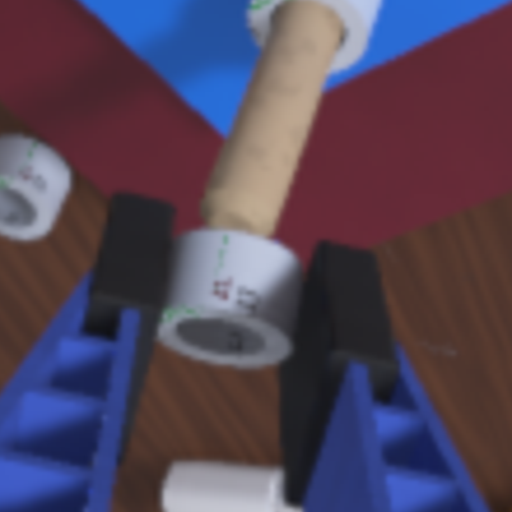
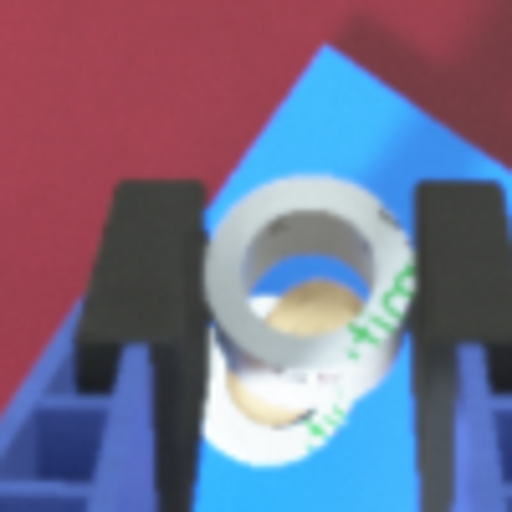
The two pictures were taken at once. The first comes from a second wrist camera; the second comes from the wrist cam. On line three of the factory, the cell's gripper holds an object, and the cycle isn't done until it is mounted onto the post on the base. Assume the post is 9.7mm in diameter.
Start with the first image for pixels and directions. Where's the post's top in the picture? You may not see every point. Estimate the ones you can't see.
(232, 227)

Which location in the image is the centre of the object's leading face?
(235, 261)

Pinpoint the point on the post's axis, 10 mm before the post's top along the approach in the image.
(210, 288)

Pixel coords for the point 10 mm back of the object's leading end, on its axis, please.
(220, 335)

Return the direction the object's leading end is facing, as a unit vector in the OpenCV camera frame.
[0.17, -0.87, 0.46]

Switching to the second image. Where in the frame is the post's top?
(323, 330)

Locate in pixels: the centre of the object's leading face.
(310, 314)

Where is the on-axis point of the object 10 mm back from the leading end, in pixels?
(309, 272)

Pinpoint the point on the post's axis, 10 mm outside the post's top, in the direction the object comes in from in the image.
(339, 314)

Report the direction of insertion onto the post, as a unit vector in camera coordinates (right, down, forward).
[-0.14, 0.20, 0.97]

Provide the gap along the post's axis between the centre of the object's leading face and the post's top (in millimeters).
4

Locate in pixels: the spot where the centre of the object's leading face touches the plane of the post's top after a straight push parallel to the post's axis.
(304, 321)

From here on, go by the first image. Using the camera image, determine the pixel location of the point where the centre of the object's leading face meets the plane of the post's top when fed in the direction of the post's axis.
(244, 236)

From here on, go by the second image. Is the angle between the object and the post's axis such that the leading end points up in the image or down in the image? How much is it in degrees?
12° down

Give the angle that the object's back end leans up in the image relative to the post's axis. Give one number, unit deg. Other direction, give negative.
+12

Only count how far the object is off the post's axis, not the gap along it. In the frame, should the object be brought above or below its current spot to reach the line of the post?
Below

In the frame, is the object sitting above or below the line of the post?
Above

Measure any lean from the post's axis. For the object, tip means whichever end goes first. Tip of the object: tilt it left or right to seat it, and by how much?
Left by 8°

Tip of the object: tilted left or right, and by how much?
Right by 8°
